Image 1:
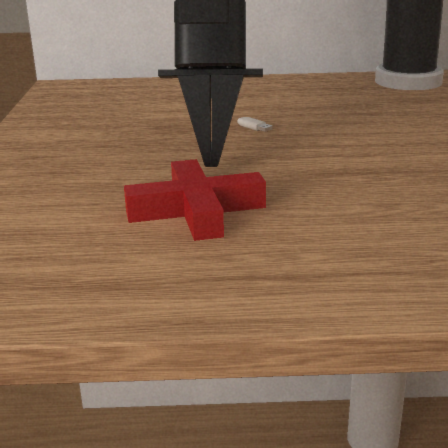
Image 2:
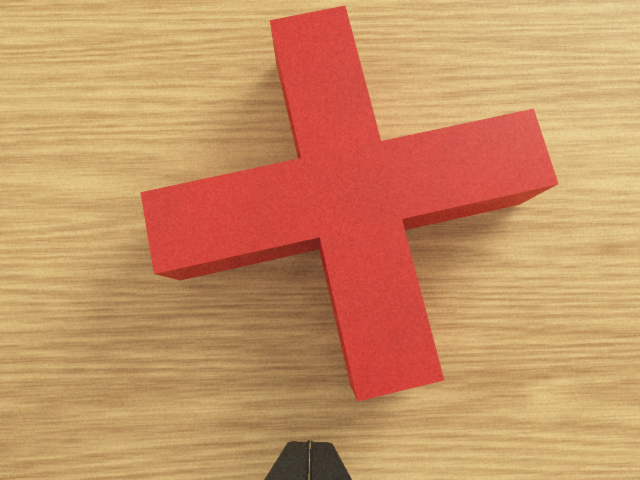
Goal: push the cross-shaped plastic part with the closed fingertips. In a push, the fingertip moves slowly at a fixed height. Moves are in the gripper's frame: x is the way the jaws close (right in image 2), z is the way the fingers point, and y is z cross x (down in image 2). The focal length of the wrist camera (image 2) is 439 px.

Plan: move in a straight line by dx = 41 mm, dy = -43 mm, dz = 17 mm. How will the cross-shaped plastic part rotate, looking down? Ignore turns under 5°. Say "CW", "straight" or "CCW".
CCW

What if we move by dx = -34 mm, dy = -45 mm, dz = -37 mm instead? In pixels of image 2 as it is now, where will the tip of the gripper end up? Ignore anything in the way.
(127, 363)
